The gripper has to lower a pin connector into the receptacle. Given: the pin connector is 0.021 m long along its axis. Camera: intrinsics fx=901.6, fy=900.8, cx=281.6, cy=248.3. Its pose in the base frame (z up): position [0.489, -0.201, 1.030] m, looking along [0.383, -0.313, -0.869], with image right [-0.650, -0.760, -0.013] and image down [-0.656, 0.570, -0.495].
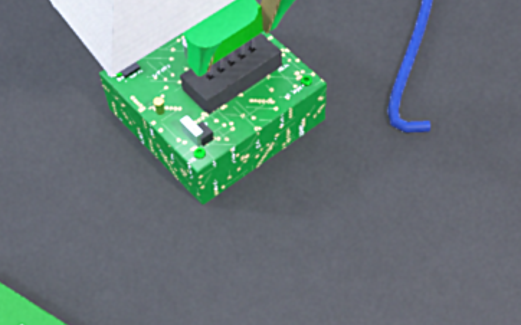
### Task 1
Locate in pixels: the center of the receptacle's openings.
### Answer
(231, 62)

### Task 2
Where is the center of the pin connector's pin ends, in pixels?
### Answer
(231, 59)

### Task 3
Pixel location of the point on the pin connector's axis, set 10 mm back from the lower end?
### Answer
(229, 41)

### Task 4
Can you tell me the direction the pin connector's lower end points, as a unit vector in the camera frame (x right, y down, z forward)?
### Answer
[0.02, 0.49, 0.87]

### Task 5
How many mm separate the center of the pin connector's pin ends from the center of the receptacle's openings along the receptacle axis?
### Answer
1.2 mm

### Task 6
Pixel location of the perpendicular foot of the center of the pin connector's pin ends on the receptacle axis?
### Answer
(231, 60)

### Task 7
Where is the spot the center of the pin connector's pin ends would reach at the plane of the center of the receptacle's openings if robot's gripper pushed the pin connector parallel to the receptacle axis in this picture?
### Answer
(231, 62)

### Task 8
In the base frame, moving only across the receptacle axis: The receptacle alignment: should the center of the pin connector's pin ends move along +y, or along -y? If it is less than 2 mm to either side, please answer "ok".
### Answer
ok

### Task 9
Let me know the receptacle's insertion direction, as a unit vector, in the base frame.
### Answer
[0.00, 0.00, -1.00]

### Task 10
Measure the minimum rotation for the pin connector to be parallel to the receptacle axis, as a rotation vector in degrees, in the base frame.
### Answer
[0, 0, 0]

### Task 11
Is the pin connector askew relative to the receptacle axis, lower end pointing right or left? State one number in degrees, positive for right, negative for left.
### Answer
0
